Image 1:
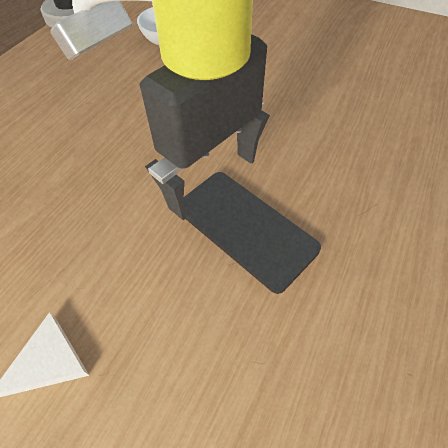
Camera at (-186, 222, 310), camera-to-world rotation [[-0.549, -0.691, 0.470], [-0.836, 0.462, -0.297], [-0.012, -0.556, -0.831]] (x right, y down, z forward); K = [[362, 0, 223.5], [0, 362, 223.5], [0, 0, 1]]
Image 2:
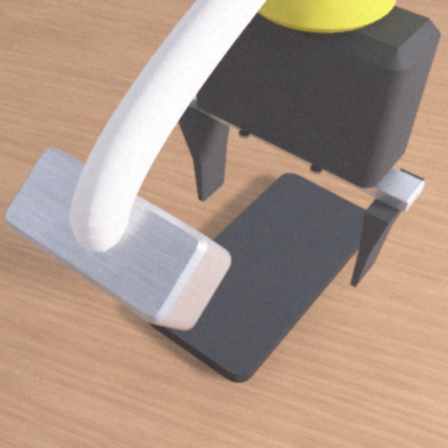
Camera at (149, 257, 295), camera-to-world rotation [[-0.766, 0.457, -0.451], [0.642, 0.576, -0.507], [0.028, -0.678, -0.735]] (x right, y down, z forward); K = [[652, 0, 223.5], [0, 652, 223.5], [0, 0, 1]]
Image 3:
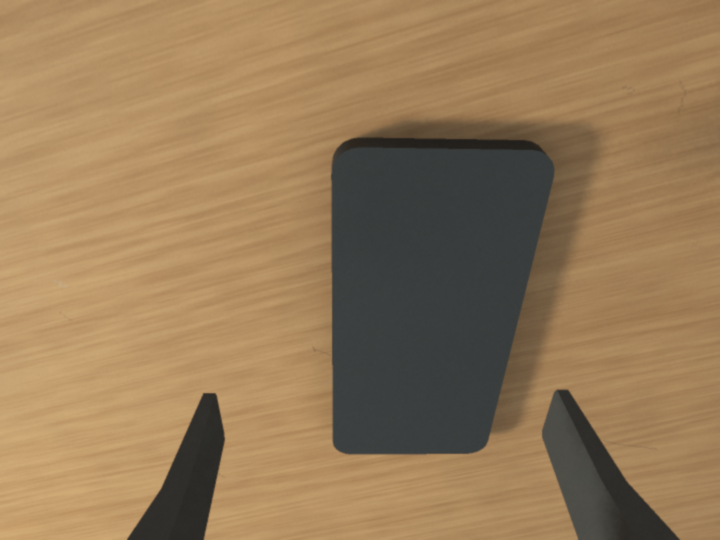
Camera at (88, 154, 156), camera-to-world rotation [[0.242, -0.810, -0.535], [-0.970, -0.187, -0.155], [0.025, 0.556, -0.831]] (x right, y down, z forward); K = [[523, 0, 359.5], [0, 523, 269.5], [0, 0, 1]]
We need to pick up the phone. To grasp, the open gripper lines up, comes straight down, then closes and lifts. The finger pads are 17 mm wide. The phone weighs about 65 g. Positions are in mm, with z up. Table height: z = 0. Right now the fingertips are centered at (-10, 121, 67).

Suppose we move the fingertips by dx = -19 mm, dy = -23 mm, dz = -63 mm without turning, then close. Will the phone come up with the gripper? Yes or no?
Yes

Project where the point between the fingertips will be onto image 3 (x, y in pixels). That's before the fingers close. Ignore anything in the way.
(420, 325)

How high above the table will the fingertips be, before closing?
4 mm

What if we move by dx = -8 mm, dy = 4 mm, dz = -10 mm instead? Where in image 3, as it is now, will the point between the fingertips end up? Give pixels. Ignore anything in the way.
(360, 402)

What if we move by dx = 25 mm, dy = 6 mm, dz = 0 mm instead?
(388, 336)
